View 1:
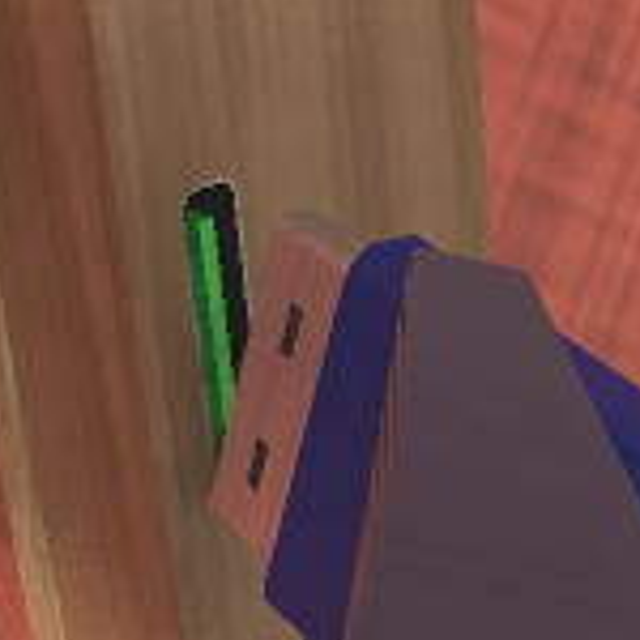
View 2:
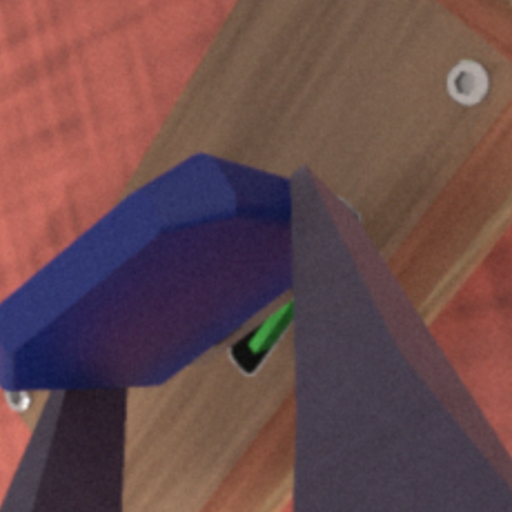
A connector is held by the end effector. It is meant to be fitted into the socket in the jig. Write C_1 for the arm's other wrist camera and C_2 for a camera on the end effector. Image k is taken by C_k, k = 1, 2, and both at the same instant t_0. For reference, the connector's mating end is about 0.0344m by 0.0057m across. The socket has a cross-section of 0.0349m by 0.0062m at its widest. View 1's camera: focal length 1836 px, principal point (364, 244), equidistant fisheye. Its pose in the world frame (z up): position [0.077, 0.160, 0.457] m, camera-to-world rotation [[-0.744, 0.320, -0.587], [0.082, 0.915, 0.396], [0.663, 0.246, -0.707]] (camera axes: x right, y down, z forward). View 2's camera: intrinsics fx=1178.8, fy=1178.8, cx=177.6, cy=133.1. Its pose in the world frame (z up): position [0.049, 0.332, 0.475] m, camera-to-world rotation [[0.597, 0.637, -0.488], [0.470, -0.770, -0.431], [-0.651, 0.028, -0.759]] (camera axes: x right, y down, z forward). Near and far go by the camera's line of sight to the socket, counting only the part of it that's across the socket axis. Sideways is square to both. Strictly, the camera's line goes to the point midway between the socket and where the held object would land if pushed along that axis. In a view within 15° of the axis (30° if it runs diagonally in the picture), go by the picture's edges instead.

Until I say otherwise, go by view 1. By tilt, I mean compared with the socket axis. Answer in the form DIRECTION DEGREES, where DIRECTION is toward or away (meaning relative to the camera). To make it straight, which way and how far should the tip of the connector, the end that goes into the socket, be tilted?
away 9

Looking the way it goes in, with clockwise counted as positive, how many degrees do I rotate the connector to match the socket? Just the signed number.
-12

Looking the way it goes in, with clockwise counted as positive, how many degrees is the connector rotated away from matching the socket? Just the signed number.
+12

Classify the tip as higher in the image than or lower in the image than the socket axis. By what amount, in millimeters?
0.0 mm

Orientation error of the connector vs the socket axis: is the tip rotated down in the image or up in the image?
Up

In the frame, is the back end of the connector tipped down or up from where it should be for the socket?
down
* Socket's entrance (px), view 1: (226, 349)
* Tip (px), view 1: (260, 365)
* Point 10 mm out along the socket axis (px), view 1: (290, 379)
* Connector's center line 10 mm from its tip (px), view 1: (327, 418)
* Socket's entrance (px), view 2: (292, 289)
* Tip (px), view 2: (272, 293)
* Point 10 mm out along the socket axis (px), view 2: (254, 298)
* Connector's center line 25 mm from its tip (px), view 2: (191, 285)
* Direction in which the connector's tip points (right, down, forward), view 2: [0.51, 0.16, 0.84]
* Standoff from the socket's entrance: 5.3 mm
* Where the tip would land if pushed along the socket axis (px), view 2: (291, 289)
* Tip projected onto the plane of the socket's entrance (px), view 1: (227, 349)
